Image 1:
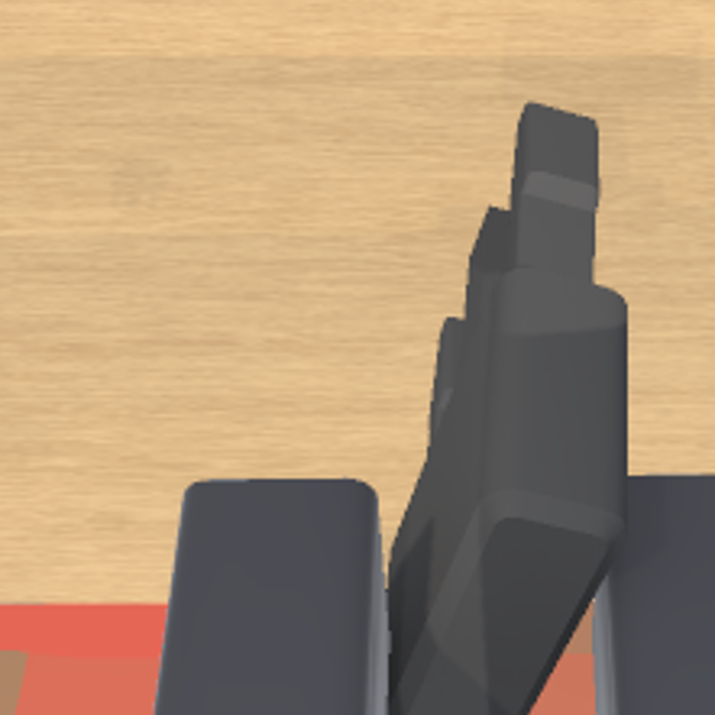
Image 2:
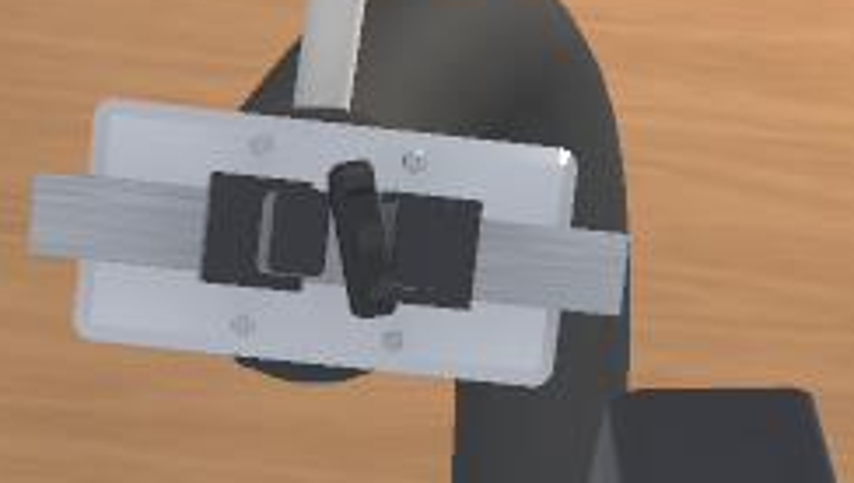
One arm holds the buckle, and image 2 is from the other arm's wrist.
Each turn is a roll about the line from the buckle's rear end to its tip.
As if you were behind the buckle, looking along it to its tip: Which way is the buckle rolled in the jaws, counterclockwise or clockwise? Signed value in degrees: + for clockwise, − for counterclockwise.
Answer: 17
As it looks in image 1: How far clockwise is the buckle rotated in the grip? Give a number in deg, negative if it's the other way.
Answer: 17
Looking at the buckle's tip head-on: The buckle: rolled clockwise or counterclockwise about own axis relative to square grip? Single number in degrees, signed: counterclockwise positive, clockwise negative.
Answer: 17
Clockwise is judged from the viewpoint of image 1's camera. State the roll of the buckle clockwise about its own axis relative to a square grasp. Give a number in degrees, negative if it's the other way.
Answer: 17
